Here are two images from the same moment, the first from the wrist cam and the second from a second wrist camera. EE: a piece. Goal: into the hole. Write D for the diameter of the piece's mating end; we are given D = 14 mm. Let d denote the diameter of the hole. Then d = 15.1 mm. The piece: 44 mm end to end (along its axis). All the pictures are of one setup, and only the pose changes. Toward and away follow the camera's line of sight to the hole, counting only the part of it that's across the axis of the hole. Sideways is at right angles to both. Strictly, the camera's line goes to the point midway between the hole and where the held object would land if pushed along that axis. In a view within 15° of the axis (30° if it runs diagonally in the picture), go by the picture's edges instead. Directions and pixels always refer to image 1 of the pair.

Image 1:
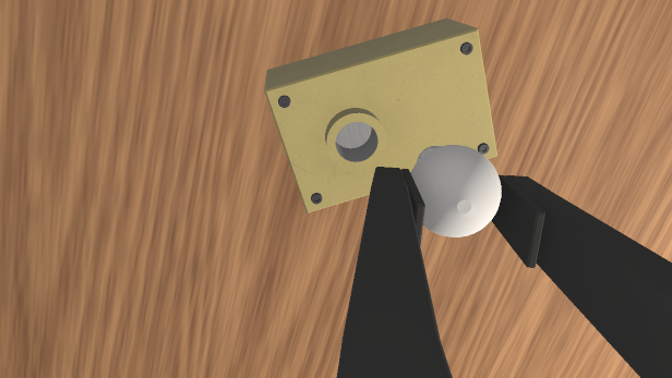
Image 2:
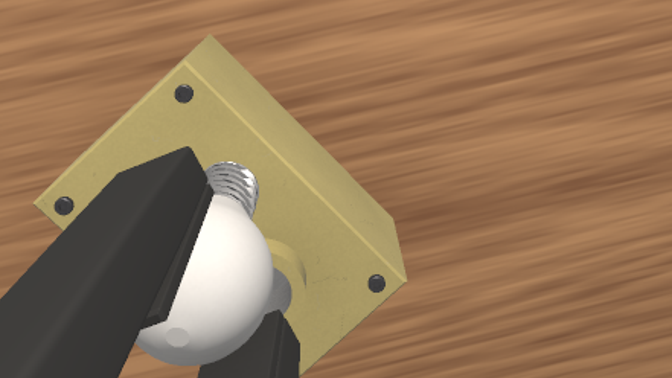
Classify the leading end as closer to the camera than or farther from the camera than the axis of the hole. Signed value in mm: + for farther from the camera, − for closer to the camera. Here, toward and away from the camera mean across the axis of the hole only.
21.0

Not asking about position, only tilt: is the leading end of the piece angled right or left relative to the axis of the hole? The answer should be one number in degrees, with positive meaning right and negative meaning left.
2
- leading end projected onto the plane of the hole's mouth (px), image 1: (431, 159)
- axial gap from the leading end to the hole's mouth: 4.0 mm

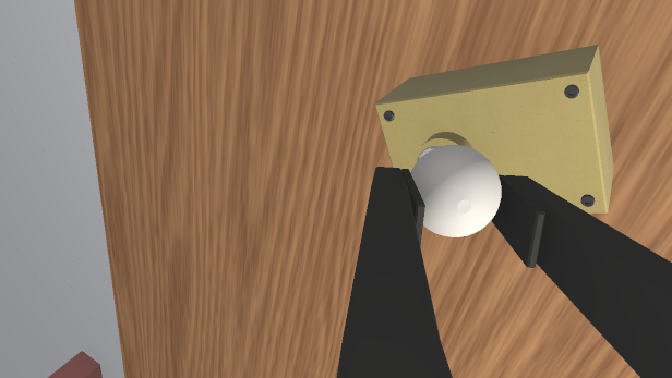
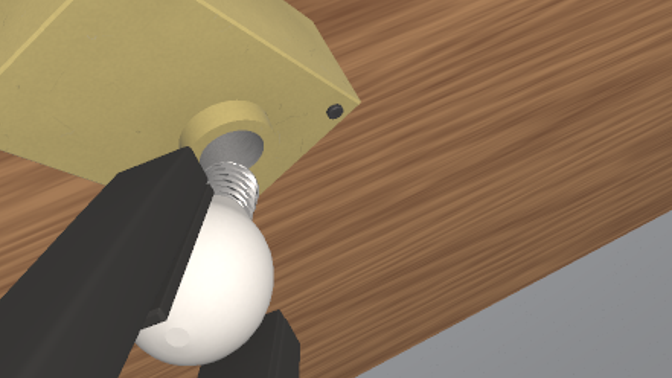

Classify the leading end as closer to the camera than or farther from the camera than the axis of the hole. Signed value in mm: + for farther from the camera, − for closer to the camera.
-2.6

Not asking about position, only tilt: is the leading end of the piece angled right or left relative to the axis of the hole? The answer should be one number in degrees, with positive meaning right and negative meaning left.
-18
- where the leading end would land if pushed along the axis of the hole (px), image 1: (441, 155)
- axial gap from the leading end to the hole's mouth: 6.8 mm

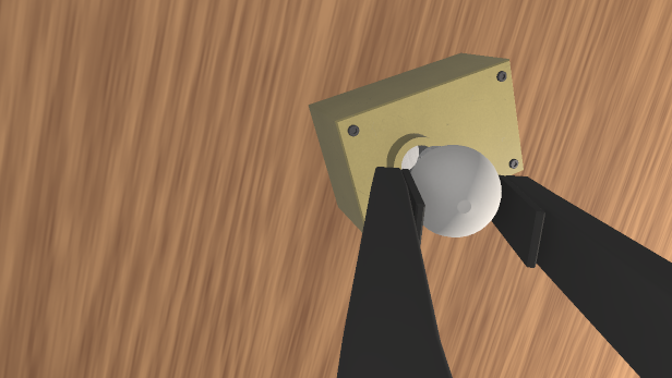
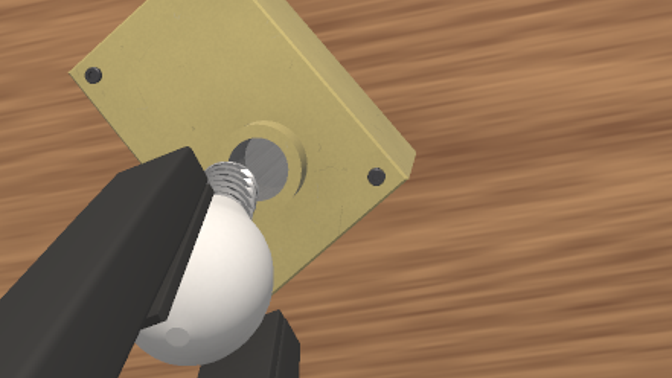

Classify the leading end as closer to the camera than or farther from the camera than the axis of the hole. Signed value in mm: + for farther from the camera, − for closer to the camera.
-1.9

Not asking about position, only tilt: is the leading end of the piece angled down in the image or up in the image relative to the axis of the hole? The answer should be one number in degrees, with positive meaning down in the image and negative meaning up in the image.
-9
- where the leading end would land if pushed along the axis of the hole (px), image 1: (419, 155)
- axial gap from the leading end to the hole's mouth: 11.7 mm

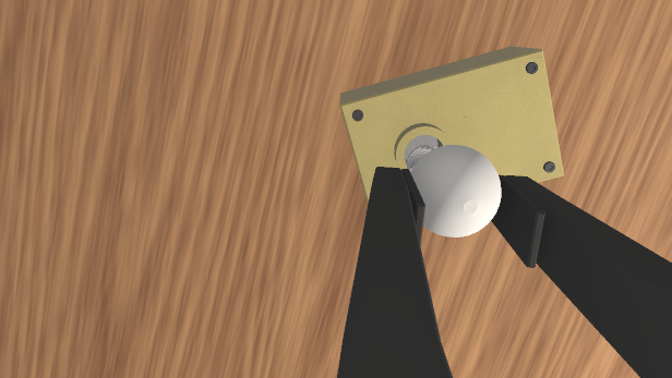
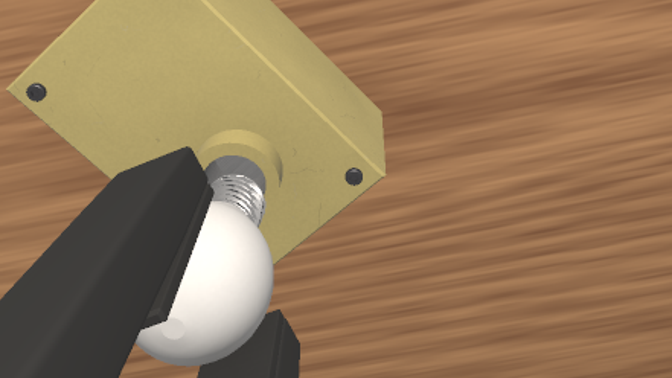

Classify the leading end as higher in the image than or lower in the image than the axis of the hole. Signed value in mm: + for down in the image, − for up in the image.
1.3

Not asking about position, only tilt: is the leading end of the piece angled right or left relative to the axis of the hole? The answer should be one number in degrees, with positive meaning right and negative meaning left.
-7
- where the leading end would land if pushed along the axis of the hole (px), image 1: (421, 158)
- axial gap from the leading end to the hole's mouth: 6.7 mm
